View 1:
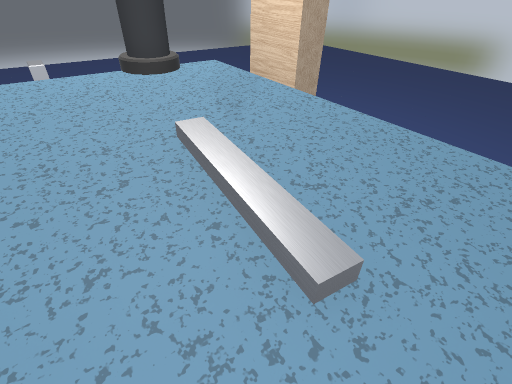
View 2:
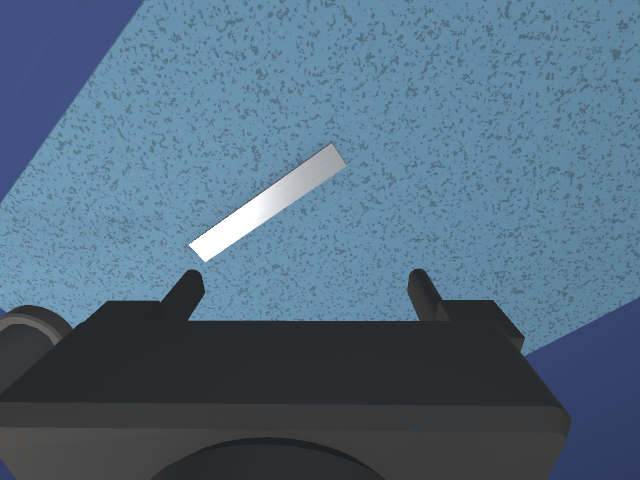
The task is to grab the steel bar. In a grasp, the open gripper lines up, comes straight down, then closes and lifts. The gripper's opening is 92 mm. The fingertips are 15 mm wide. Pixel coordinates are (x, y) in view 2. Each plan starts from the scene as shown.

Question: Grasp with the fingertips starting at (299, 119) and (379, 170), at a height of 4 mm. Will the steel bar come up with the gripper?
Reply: No.

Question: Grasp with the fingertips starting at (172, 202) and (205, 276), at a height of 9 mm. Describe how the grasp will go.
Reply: It slips out as the fingers close.

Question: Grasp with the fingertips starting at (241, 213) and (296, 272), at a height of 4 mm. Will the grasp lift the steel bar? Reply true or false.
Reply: false

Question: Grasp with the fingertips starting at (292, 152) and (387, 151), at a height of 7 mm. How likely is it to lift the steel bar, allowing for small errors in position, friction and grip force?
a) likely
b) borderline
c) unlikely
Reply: c

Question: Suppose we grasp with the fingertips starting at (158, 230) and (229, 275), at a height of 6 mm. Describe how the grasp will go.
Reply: A finger catches its edge, and pushes it aside.

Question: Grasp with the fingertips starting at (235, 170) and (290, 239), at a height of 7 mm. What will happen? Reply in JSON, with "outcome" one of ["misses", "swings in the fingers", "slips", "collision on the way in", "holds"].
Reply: {"outcome": "holds"}

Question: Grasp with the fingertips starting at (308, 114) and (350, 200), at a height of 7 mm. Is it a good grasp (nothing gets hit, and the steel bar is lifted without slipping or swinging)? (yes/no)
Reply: no

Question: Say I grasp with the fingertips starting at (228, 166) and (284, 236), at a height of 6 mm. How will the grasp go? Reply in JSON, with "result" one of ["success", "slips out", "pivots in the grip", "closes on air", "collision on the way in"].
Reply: {"result": "success"}
